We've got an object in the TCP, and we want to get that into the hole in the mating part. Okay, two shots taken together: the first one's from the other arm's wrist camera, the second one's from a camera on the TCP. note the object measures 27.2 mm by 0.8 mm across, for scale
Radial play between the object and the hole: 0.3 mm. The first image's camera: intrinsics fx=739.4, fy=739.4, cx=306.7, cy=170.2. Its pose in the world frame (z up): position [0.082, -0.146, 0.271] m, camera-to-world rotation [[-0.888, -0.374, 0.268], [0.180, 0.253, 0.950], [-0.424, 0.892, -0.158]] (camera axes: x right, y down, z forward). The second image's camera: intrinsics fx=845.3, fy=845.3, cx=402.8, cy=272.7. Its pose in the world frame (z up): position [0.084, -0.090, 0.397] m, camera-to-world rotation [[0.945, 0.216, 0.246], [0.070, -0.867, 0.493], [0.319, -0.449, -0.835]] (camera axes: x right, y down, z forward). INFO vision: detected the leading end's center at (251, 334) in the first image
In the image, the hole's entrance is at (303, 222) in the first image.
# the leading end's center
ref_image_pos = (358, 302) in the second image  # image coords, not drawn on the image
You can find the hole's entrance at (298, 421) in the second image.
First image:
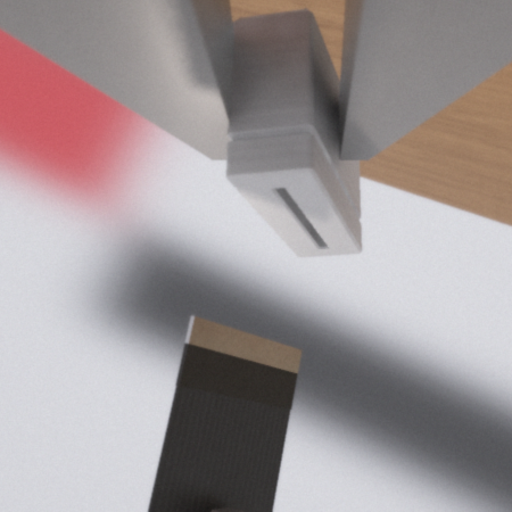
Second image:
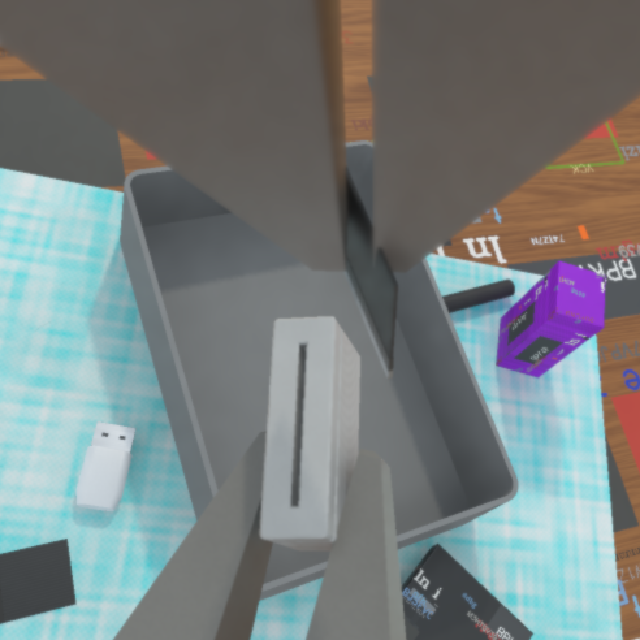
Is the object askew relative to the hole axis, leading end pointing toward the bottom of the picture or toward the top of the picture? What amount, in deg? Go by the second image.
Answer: down, 1°
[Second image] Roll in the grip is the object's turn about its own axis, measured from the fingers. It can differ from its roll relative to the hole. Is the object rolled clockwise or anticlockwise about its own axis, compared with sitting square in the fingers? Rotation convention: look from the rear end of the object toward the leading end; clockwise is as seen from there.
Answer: anticlockwise
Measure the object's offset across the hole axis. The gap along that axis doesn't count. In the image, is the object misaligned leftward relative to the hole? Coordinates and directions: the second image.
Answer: No
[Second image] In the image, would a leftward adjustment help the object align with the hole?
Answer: Yes
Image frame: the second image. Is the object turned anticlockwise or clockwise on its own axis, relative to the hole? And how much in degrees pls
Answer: anticlockwise, 22°
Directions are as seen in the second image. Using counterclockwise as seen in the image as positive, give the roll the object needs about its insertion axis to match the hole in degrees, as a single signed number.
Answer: -22
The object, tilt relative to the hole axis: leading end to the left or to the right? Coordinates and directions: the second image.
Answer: left
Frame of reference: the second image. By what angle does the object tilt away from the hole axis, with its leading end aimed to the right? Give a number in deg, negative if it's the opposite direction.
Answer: -11
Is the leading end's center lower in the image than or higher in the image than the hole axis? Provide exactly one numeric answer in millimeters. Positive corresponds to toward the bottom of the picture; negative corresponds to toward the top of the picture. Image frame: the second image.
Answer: -16
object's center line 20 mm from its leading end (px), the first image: (224, 466)
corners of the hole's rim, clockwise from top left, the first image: (273, 189), (283, 188), (327, 248), (319, 248)
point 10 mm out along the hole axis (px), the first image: (303, 290)
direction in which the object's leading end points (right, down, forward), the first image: [0.17, -0.93, 0.32]
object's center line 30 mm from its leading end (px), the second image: (355, 215)
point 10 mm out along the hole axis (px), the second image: (281, 407)
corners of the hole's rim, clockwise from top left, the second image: (298, 343), (306, 343), (298, 506), (289, 506)
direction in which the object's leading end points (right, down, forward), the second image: [-0.03, 0.40, 0.92]
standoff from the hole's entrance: 13 mm
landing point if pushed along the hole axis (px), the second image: (373, 328)
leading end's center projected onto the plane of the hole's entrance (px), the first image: (253, 256)
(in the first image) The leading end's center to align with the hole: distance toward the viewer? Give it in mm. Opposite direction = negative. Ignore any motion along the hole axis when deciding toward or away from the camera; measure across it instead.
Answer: +19
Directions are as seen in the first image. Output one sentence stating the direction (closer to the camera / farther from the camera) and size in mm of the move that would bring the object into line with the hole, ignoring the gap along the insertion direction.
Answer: Move it 19 mm closer to the camera.
